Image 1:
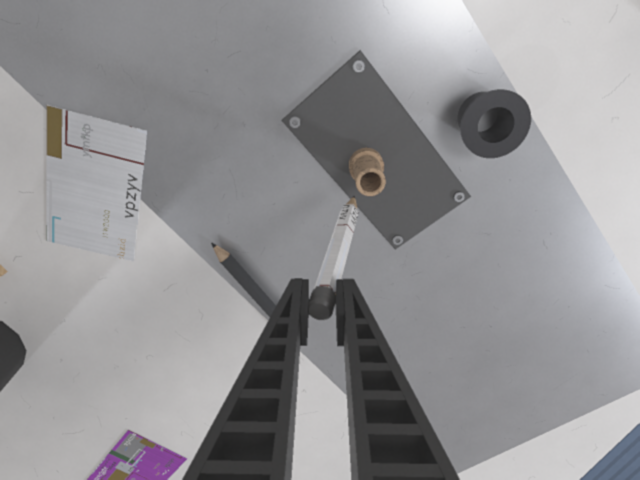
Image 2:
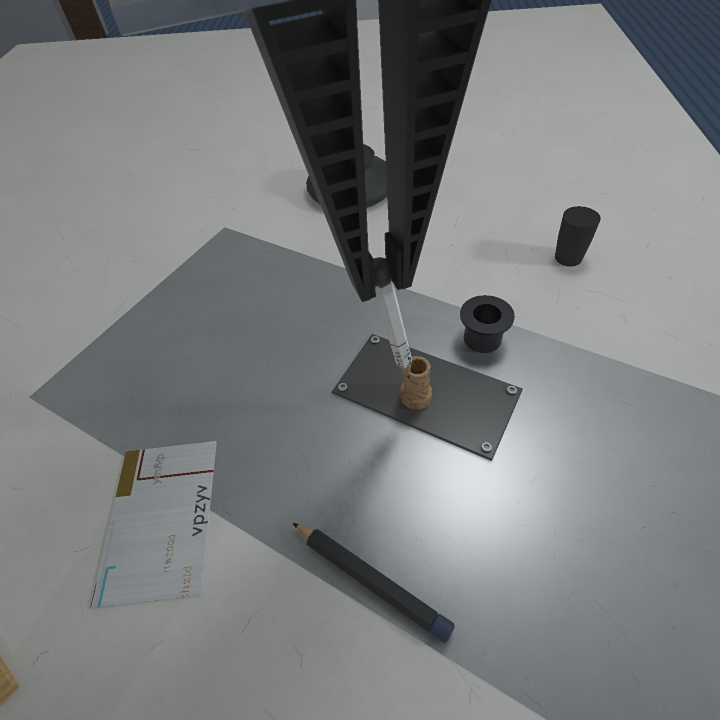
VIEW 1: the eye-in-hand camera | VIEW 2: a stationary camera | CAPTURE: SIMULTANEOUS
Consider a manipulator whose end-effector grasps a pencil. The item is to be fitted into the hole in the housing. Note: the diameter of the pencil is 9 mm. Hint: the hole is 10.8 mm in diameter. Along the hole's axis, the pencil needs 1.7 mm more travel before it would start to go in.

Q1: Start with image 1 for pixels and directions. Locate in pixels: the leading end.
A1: (354, 196)

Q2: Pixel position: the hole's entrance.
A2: (370, 182)

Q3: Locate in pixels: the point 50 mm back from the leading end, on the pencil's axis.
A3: (338, 246)

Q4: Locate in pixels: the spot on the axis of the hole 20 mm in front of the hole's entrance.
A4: (374, 197)

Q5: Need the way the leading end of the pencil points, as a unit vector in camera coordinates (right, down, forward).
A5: [0.20, -0.48, 0.85]

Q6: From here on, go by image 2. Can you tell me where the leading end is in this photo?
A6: (408, 377)

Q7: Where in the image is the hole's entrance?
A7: (417, 365)

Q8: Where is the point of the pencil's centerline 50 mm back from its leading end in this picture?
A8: (394, 325)

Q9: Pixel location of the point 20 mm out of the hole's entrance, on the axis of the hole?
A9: (417, 342)

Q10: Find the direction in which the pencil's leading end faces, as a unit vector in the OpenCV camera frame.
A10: [0.22, 0.52, 0.82]

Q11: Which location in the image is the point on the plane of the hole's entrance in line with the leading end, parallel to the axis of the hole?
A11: (408, 379)

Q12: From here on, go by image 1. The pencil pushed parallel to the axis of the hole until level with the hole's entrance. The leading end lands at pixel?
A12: (353, 195)

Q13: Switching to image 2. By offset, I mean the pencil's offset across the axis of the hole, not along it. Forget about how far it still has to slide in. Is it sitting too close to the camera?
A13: Yes

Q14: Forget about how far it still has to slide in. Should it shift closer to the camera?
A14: No

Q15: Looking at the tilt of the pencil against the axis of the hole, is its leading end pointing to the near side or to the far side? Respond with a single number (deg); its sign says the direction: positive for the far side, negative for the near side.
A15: 7

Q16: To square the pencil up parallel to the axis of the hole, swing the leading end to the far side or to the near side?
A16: Near side

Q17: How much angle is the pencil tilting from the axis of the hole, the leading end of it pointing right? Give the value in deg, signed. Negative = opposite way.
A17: 8

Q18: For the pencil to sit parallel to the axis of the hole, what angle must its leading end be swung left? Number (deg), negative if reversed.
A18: 8

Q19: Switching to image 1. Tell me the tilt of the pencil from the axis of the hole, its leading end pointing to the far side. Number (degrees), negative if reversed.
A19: -1

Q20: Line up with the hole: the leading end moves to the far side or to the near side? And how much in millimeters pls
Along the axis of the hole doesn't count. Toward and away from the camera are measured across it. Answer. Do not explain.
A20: Near side, 5 mm
